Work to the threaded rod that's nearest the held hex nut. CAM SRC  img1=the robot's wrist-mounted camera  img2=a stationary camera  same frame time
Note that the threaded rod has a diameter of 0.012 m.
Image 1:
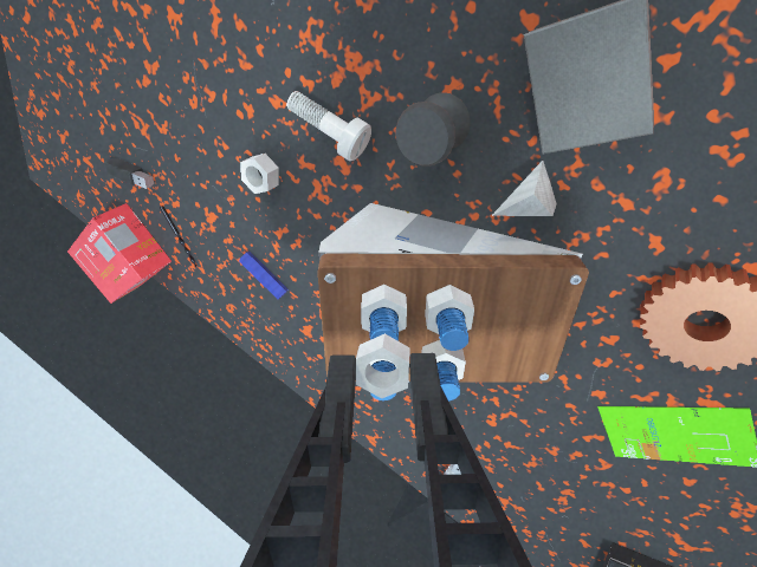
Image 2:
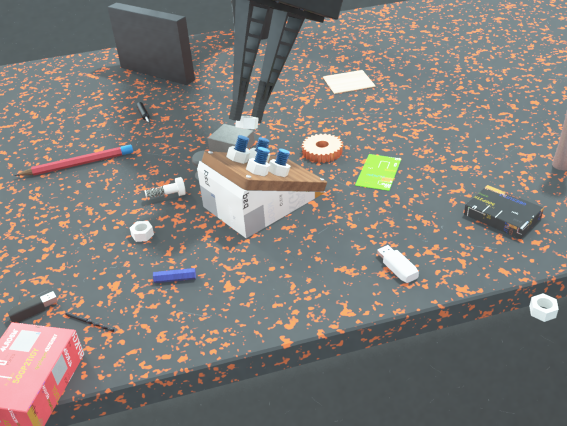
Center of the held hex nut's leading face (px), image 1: (384, 358)
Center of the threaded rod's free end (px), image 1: (384, 340)
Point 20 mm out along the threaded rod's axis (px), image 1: (384, 378)
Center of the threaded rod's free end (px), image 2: (243, 137)
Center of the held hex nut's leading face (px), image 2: (246, 127)
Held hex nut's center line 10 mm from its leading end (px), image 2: (247, 117)
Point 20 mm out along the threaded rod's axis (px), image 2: (249, 117)
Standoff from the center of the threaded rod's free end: 9.9 mm
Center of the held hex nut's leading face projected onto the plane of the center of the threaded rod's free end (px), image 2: (243, 137)
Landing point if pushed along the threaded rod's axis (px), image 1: (384, 340)

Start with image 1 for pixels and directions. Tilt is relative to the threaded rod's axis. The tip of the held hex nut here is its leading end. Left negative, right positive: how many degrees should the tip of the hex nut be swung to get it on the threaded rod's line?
-5°

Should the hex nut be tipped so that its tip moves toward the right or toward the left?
Its tip should move toward the left.

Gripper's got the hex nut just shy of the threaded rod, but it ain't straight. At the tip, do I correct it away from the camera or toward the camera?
Toward

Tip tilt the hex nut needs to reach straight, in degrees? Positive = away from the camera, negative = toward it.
-13°

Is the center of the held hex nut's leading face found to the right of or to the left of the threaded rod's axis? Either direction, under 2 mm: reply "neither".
neither

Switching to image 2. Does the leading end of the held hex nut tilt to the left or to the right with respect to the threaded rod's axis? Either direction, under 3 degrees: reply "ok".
Right

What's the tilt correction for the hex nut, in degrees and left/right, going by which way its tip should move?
13° left
